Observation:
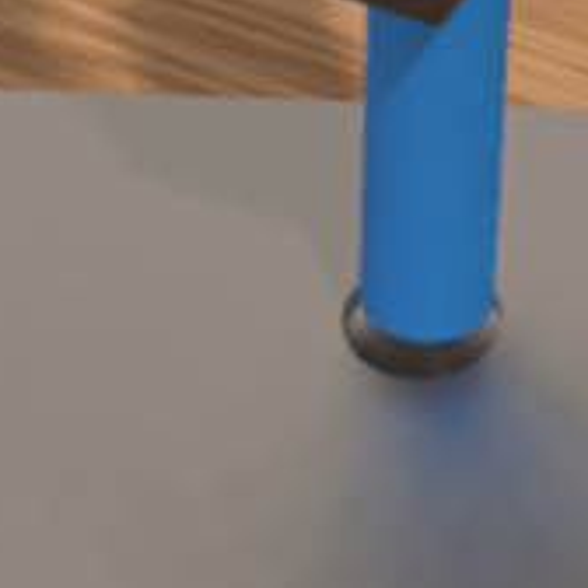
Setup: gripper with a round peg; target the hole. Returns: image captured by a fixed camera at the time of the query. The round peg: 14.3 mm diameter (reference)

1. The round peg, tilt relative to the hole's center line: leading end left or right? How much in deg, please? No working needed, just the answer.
6° left
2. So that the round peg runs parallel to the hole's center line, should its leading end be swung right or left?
right
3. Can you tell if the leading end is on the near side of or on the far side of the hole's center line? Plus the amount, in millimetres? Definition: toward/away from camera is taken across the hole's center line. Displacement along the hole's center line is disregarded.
0.4 mm to the near side
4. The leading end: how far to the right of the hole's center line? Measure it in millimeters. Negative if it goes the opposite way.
0.7
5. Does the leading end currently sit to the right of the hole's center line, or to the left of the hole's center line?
right
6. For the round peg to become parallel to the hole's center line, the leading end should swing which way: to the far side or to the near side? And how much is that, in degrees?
9° to the far side
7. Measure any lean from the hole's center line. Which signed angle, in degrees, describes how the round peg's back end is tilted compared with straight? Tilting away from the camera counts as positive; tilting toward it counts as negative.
+9°
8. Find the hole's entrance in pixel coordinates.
(421,318)
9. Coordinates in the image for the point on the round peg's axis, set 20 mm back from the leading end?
(432,145)
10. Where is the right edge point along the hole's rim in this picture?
(502,311)
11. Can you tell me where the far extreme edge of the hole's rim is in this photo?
(416,258)
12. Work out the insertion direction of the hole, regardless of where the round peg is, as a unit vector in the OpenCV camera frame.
[0.08, 0.62, 0.78]
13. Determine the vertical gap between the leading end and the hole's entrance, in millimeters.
3.8
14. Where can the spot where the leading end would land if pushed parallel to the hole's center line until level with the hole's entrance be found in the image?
(428,320)
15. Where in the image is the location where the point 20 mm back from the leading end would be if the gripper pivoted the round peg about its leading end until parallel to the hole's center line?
(415,166)
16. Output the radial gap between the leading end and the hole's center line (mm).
0.8
